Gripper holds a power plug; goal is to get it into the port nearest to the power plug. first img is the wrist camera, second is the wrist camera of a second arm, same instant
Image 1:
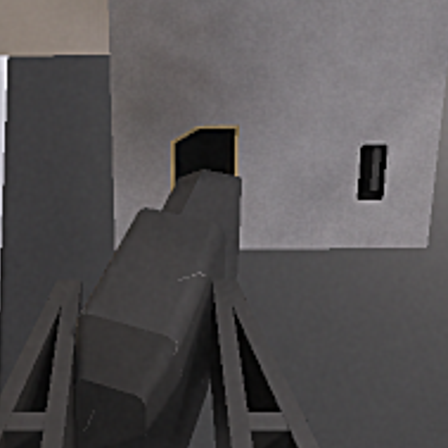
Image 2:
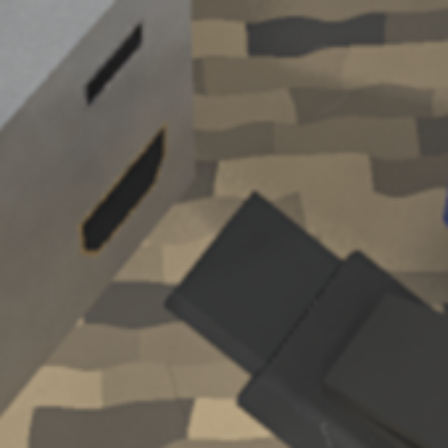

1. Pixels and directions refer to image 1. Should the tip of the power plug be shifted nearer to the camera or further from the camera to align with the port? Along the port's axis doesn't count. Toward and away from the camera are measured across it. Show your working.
Image 1: tip at (208, 217), port at (204, 174)
Image 2: tip at (203, 252), port at (124, 196)
Let g be the gap along the axis, d the offset away from image 1's camera, and s the offset to the right in image 1
s ≈ 0.0 mm
In image 1 it looks 7.5 mm out along the axis: 0.57 g + 0.82 d = 7.5
In image 2 it looks 13.8 mm out along the axis: 0.94 g + 0.12 d - 0.32 s = 13.8
Solving: g = 14.8 mm, d = -1.2 mm
So: further

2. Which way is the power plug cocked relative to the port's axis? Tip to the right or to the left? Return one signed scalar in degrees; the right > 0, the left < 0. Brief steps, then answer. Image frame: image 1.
Tip at (208, 217)
30 mm back along its center line: (153, 343)
If it were straight, that would be at (223, 351)
The difference has a component of 69.1 px to the left
At about 6.83 px/mm, that's 69.1 / 6.83 = 10.1 mm
Its back end leans asin(10.1 / 30) = 20° that way, so its tip points to the right
So: 20

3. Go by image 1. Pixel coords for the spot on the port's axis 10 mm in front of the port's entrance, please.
(207, 206)

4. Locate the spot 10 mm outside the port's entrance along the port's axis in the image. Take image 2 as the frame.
(181, 229)

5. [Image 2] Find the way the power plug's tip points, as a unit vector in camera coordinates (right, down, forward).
[-0.78, -0.62, -0.01]

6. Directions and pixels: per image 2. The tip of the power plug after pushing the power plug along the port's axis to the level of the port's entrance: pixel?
(119, 203)

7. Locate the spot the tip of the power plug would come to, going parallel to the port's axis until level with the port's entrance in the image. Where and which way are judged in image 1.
(203, 168)
